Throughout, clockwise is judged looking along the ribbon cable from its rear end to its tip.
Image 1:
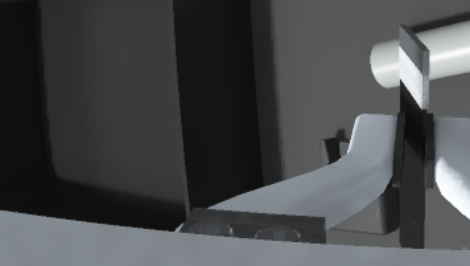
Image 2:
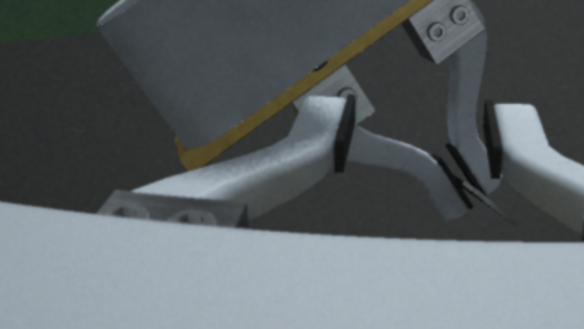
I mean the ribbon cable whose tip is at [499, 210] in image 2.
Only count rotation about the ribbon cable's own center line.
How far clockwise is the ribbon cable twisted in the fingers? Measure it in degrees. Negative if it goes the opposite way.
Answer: +14
